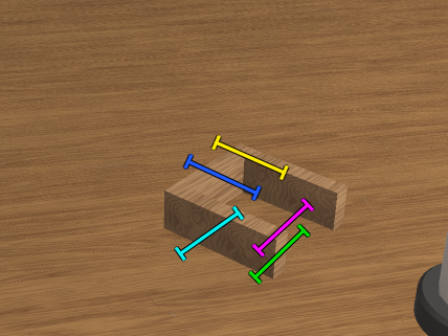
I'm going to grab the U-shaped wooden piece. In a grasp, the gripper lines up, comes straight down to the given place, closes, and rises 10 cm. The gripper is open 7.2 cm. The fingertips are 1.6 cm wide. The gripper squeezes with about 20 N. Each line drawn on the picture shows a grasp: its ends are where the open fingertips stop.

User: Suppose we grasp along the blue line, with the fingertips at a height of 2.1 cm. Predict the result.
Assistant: It's held firmly, and lifts cleanly.
